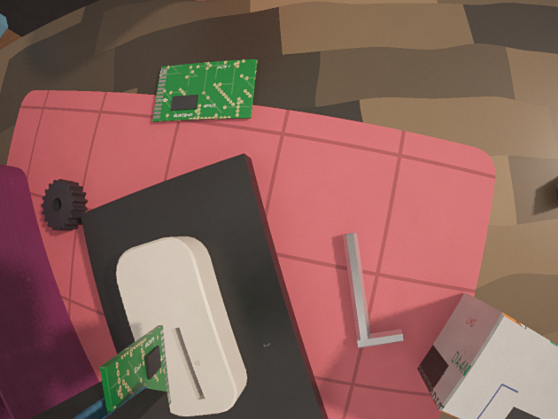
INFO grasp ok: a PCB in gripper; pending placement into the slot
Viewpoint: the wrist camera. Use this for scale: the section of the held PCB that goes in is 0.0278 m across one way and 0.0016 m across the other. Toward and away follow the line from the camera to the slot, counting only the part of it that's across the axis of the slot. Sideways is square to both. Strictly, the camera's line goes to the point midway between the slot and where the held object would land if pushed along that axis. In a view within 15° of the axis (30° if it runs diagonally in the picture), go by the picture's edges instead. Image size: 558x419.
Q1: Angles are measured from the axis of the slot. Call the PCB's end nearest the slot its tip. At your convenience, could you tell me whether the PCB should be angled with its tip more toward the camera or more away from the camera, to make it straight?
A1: Toward
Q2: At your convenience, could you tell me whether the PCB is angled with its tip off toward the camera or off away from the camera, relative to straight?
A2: Away
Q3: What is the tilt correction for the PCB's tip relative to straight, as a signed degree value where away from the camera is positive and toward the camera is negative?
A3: -13°
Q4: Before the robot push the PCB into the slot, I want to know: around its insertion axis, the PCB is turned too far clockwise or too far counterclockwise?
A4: Too far clockwise
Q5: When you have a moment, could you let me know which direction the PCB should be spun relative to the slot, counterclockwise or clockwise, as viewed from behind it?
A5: Counterclockwise
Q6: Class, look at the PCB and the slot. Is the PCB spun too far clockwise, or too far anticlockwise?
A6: clockwise
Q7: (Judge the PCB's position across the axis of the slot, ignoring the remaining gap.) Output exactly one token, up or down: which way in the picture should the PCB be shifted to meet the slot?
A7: down
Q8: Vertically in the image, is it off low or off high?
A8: High
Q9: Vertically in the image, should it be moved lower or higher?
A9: Lower
